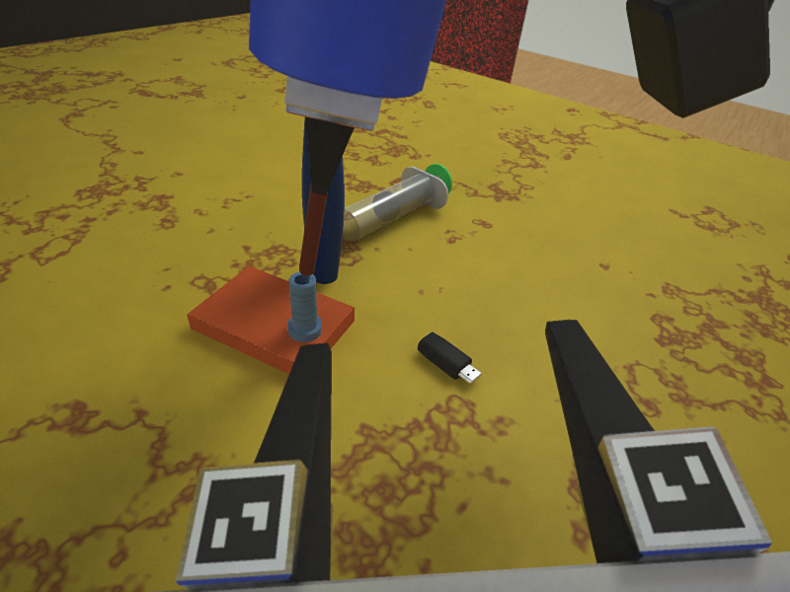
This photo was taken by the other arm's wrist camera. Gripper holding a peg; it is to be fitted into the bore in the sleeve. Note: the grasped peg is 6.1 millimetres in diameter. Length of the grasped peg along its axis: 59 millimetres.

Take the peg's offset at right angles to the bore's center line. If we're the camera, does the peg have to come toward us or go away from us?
away from us
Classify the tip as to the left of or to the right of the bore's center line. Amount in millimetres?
right, 1.5 mm
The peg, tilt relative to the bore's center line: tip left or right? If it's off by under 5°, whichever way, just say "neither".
left
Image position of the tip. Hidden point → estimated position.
(305, 274)
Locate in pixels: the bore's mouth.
(302, 279)
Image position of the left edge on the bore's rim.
(294, 279)
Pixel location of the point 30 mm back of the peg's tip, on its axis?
(316, 209)
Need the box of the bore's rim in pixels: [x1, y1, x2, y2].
[294, 274, 310, 284]
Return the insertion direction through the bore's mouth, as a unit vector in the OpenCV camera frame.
[-0.08, 0.76, 0.64]
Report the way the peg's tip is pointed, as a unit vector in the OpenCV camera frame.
[-0.23, 0.74, 0.63]
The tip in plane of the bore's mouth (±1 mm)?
no
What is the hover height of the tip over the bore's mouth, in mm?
4.4 mm
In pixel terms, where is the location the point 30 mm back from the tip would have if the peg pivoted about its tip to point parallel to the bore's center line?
(302, 207)
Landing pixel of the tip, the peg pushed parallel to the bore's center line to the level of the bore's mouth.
(306, 283)
